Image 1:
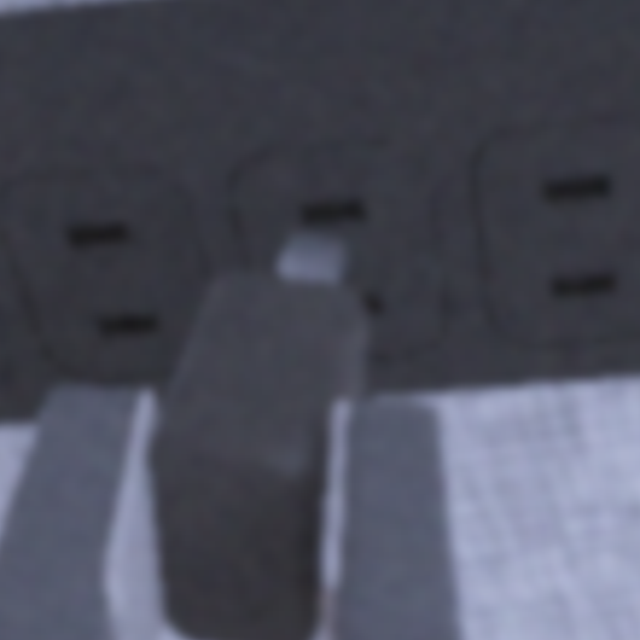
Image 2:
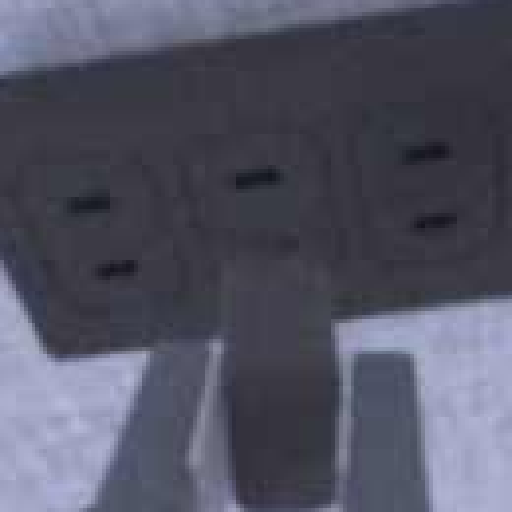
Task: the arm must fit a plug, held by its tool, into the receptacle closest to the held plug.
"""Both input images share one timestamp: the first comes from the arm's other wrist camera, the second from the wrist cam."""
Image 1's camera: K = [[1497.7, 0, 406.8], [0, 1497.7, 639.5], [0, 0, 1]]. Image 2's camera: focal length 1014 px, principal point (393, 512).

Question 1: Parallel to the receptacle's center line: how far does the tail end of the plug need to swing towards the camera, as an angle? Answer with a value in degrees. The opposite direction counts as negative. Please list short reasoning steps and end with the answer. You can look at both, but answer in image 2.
Tip at (270, 272)
30 mm back along its center line: (281, 388)
If it were straight, that would be at (261, 390)
The difference has a component of 3.8 px nearer to the camera
At about 5.46 px/mm, that's 3.8 / 5.46 = 0.7 mm
Its tail end leans asin(0.7 / 30) = 1° that way, so its tip points further from the camera
So: -1

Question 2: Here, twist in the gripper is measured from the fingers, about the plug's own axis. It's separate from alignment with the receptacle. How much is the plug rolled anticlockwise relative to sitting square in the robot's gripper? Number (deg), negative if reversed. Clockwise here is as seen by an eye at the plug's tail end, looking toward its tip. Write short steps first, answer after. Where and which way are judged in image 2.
Across its tip, its midline runs from (250, 273) to (289, 272)
Square in the fingers, that would run from (250, 273) to (289, 272)
So it's rolled about 0°
So: 0

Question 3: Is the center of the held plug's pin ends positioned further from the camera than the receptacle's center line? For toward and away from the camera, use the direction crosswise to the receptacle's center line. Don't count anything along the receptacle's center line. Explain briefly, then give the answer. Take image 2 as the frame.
Image 2: tip at (270, 272), receptacle at (265, 213)
Image 1: tip at (322, 289), receptacle at (341, 260)
Let g be the gap along the axis, d the offset away from image 2's camera, and s the offset to the right in image 2
s ≈ 1.6 mm
In image 2 it looks 9.2 mm out along the axis: 0.5 g + 0.87 d - 0.01 s = 9.2
In image 1 it looks 3.5 mm out along the axis: 0.55 g - 0.84 d + 0.01 s = 3.5
Solving: g = 12.0 mm, d = 3.7 mm
So: Yes

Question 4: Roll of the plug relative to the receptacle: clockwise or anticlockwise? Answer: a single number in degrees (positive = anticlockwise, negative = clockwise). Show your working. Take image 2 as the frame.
Across its tip, its midline runs from (250, 273) to (289, 272)
Matched to the receptacle, that would run from (251, 276) to (289, 269)
So it's rolled about 11° clockwise
So: -11
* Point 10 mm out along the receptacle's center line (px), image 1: (333, 309)
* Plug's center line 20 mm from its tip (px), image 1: (284, 402)
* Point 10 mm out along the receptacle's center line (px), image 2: (262, 245)
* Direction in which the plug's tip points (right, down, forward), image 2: [-0.14, -0.71, 0.69]
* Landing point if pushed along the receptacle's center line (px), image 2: (273, 233)
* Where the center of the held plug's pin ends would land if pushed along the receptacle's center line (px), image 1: (332, 230)

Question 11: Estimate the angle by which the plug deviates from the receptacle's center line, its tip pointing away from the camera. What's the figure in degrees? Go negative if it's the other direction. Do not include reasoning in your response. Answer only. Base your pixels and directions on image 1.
-1
